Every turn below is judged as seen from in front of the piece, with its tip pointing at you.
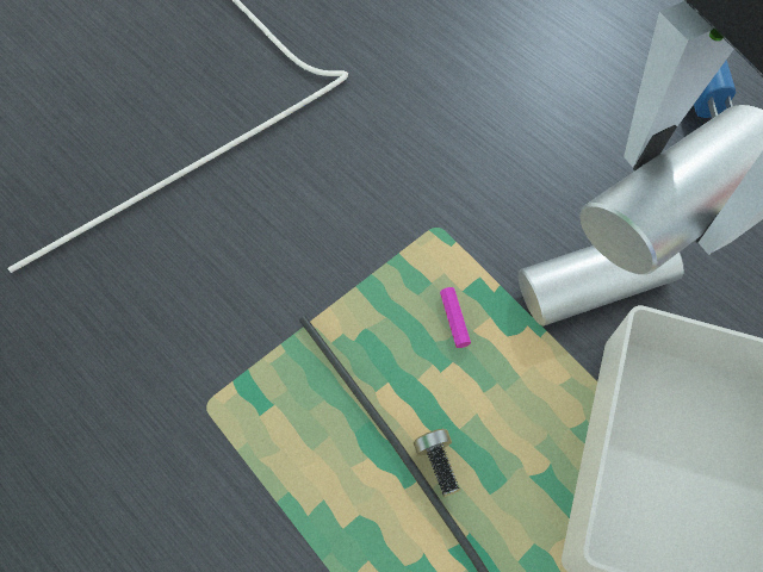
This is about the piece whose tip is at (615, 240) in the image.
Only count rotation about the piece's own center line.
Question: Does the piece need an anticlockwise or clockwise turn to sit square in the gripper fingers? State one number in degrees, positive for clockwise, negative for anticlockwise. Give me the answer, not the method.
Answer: 11
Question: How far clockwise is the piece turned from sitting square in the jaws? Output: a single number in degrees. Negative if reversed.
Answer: -11
